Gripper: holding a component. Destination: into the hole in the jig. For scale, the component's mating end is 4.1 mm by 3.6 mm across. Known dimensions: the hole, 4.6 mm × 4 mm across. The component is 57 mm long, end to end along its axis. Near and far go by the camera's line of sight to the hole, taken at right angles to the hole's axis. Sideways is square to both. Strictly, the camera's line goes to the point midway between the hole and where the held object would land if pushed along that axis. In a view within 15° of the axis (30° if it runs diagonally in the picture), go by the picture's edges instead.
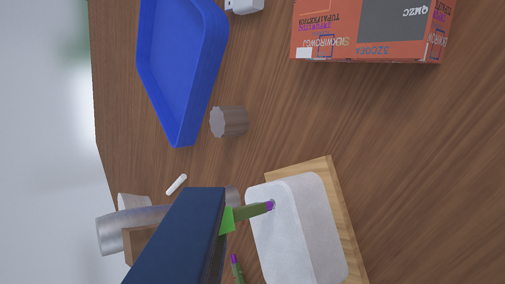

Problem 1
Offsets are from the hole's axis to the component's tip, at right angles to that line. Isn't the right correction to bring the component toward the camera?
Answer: No
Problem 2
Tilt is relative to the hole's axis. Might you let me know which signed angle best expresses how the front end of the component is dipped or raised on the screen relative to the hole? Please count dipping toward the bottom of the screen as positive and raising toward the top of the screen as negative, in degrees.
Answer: +2°
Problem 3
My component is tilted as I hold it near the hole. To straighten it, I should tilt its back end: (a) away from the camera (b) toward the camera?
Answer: a
